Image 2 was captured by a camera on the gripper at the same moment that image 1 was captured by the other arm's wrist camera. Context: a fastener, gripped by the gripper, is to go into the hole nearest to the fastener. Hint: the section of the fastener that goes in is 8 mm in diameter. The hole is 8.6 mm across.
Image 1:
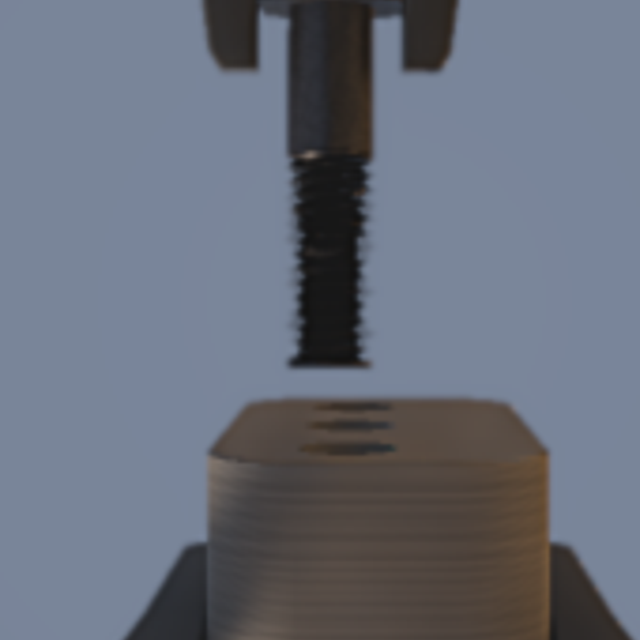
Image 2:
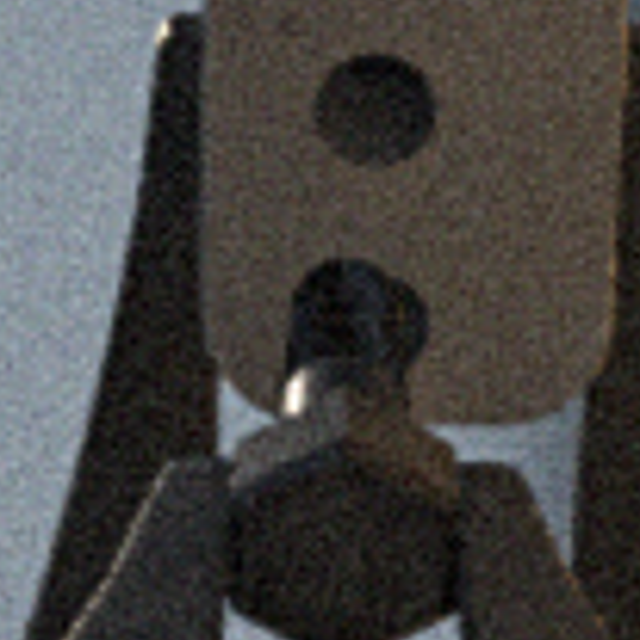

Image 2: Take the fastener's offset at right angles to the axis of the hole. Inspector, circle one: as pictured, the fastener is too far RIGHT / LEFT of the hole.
Left
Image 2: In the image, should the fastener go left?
No
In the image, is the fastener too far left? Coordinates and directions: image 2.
Yes
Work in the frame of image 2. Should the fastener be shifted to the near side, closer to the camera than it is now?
No
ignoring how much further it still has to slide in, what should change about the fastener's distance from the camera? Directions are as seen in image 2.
make it farther
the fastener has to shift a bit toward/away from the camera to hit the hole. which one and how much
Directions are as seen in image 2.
away, 4.2 mm
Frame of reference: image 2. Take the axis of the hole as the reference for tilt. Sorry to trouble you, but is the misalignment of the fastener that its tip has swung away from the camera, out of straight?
Yes
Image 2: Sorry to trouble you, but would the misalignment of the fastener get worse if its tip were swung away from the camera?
Yes
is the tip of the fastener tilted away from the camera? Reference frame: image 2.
yes
